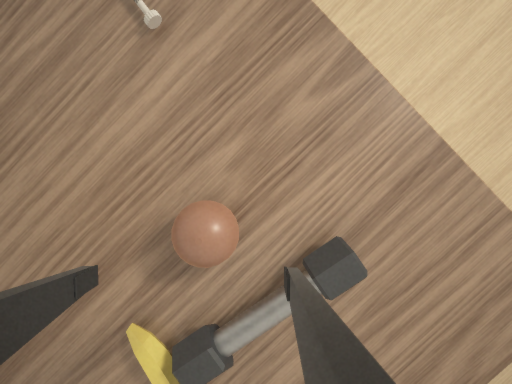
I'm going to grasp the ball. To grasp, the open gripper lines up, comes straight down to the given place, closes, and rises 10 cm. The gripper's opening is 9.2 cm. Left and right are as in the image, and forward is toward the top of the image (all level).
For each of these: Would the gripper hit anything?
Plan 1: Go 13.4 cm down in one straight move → Yes.
